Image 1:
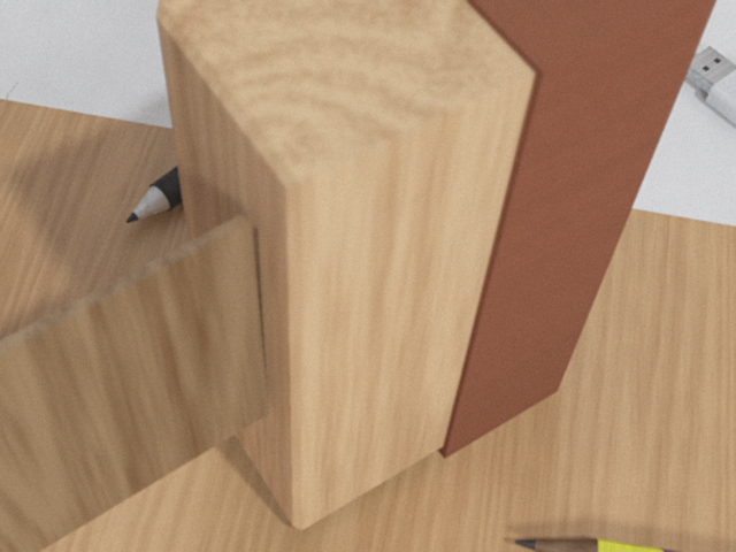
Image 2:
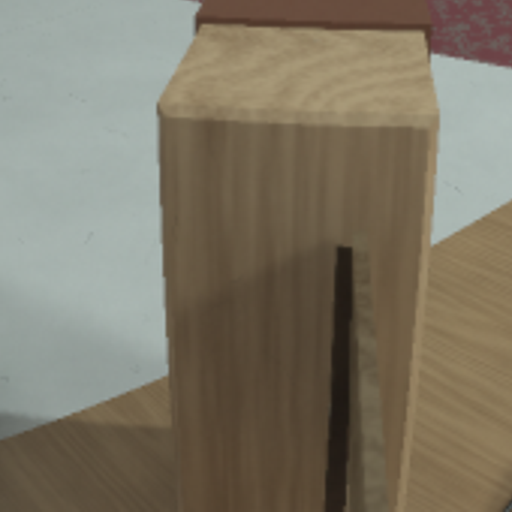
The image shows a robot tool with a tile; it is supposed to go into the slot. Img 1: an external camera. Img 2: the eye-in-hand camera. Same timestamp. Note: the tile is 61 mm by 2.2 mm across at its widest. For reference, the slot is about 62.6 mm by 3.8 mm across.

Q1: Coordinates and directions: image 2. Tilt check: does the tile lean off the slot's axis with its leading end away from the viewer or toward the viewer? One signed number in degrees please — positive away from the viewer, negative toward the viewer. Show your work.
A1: Leading end at [357, 385]
20 mm back along its center line: [361, 467]
If it were straight, that would be at [355, 467]
The difference has a component of 0.1 px away from the viewer
At about 4.59 px/mm, that's 0.1 / 4.59 = 0.0 mm
Its tail end leans asin(0.0 / 20) = 0° that way
=> 0
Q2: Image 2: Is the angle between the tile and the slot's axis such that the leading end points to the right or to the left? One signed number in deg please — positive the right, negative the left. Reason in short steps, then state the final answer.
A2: Leading end at [357, 385]
20 mm back along its center line: [361, 467]
If it were straight, that would be at [355, 467]
The difference has a component of 5.8 px to the right
At about 7.06 px/mm, that's 5.8 / 7.06 = 0.8 mm
Its tail end leans asin(0.8 / 20) = 2° that way, so its leading end points to the left
=> -2
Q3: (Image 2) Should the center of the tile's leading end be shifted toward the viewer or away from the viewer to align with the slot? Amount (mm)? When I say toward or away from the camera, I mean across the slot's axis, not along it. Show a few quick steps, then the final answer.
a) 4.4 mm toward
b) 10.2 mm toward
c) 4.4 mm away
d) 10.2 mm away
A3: Image 2: leading end at [357, 385], slot at [340, 399]
Image 1: leading end at [258, 325], slot at [258, 325]
Let g be the gap along the axis, d the offset away from image 2's camera, and s the offset to the right in image 2
s ≈ 2.6 mm
In image 2 it looks -2.6 mm out along the axis: 0.65 g + 0.76 d - 0.01 s = -2.6
In image 1 it looks 0.0 mm out along the axis: 0.97 g + 0.2 d - 0.11 s = 0.0
Solving: g = 1.2 mm, d = -4.4 mm
=> c
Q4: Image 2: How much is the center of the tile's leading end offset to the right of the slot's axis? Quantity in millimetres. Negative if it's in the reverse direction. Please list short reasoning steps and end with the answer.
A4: Leading end at [357, 385], slot at [340, 399]
Gap along the axis ≈ 1.2 mm
Pushed straight in, it lands at [357, 380]
Its miss has a component of 16.1 px to the right
Scale that way ≈ 6.18 px/mm
Offset = 16.1 / 6.18 = 2.6 mm
=> 2.6
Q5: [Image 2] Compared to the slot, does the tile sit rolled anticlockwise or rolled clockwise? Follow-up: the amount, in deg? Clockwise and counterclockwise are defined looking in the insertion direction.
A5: anticlockwise, 2°
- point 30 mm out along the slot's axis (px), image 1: [103, 405]
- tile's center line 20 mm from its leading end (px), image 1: [156, 383]
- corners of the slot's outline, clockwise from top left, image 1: [245, 212], [257, 229], [268, 412], [258, 398]
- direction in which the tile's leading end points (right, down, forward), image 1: [0.82, -0.46, 0.35]
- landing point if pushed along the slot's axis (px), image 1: [264, 322]
